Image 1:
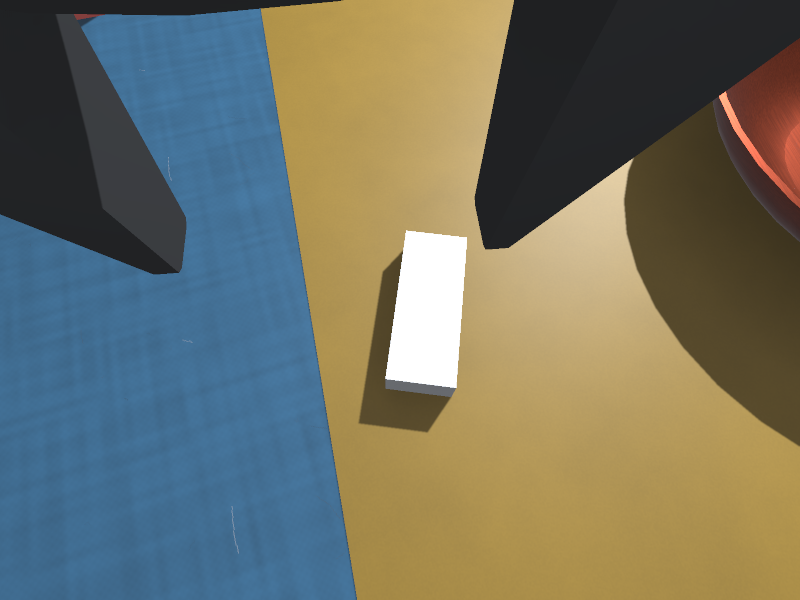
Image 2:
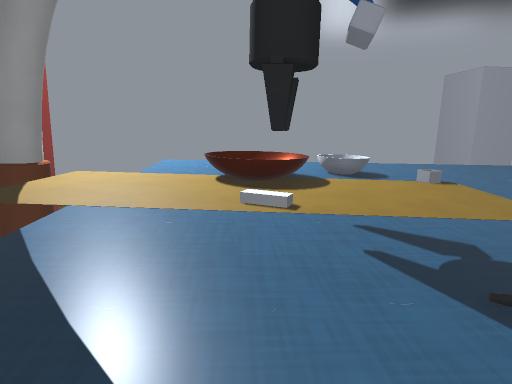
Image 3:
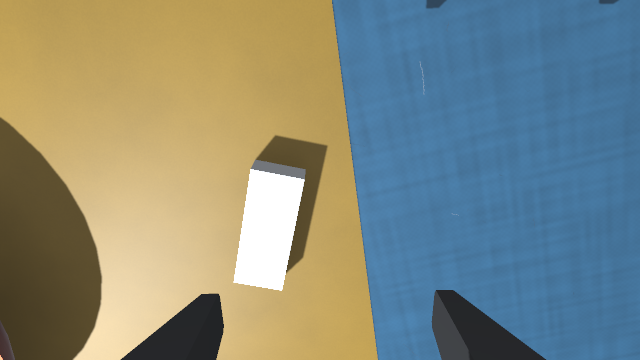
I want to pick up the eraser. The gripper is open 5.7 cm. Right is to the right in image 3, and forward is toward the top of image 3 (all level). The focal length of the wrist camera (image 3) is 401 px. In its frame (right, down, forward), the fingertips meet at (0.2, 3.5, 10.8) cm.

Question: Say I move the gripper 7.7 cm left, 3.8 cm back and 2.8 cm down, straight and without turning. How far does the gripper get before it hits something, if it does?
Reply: All the way

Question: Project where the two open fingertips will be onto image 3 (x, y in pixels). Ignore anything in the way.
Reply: (40, 343) and (193, 341)

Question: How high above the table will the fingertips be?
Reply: 5.8 cm

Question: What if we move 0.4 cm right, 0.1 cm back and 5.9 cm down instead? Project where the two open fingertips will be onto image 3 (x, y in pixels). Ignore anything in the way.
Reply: (265, 217) and (405, 215)

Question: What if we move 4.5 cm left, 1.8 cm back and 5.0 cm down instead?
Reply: (143, 263) and (284, 260)
